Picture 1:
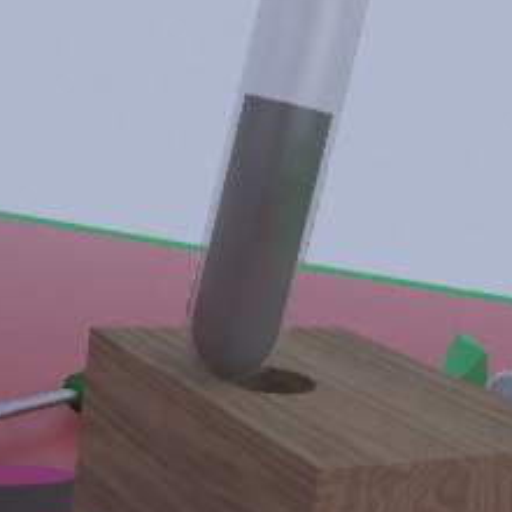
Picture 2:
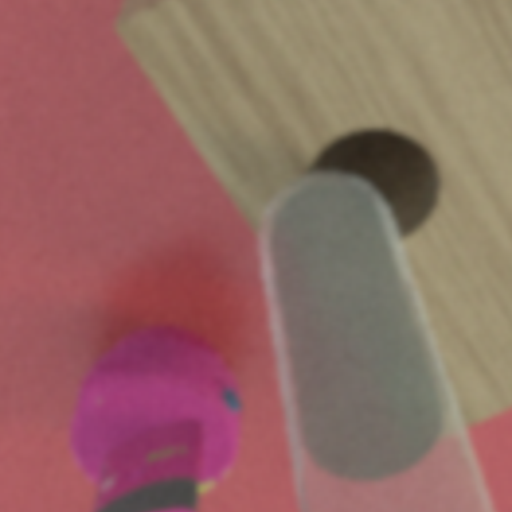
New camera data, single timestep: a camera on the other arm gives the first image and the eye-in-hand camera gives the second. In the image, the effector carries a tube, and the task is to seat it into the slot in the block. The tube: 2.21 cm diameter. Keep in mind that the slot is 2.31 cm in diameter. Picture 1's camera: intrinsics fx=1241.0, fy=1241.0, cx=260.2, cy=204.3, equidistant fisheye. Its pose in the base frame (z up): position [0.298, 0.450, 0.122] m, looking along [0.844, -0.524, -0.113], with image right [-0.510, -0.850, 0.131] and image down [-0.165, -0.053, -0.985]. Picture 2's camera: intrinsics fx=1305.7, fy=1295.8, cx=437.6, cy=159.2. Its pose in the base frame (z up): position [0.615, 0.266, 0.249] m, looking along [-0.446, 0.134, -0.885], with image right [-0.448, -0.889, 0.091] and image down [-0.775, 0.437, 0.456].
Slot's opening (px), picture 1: (264, 378)
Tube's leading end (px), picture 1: (223, 376)
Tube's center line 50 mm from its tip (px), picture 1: (278, 149)
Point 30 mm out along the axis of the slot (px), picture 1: (282, 243)
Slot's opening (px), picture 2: (373, 188)
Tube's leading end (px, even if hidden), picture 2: (319, 207)
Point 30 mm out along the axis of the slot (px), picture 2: (383, 283)
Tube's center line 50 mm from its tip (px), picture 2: (362, 381)
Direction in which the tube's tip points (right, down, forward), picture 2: [-0.20, -0.45, 0.87]
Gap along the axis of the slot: 0.4 mm
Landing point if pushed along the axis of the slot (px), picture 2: (319, 206)
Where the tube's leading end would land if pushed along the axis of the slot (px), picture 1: (222, 377)

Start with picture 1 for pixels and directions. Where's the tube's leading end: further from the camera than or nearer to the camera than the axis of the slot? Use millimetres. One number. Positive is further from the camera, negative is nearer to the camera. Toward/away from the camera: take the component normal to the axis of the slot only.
-3.9

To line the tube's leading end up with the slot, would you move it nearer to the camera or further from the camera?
Further

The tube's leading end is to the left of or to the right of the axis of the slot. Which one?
Left

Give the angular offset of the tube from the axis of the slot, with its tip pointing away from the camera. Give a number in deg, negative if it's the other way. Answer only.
-0.8

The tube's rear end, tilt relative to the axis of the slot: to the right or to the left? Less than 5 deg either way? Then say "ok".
Right

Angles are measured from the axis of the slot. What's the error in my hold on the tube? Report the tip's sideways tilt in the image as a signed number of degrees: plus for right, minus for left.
-6.1°
